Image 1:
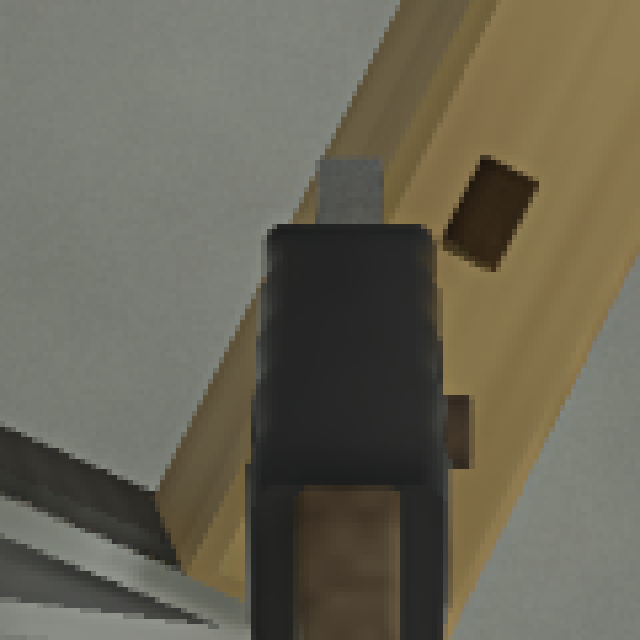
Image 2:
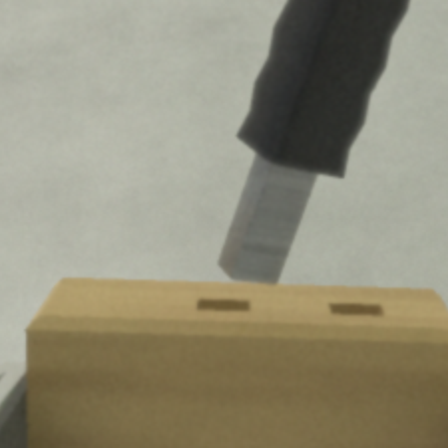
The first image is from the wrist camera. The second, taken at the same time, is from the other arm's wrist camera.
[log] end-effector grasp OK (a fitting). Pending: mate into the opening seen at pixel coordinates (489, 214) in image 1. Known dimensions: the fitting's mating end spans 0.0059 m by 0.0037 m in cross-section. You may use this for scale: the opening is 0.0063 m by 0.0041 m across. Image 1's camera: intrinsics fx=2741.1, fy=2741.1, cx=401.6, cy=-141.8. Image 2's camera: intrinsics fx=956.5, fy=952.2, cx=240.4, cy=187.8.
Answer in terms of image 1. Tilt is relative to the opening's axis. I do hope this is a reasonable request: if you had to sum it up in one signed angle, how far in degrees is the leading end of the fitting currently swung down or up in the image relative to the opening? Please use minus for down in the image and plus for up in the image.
+13.8°

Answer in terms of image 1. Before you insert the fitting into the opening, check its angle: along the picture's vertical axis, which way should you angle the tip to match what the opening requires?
Down

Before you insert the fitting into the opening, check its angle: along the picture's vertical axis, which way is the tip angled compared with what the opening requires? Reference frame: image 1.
Up

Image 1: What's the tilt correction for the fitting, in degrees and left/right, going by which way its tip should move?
10.2° left

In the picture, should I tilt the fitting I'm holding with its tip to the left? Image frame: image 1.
Yes

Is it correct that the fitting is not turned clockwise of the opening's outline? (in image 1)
Yes

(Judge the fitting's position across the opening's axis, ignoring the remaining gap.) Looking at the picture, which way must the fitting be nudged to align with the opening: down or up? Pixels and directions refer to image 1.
Down

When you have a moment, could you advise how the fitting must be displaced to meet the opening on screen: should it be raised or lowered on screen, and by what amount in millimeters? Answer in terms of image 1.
Lowered, 2.1 mm

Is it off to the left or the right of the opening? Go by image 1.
left
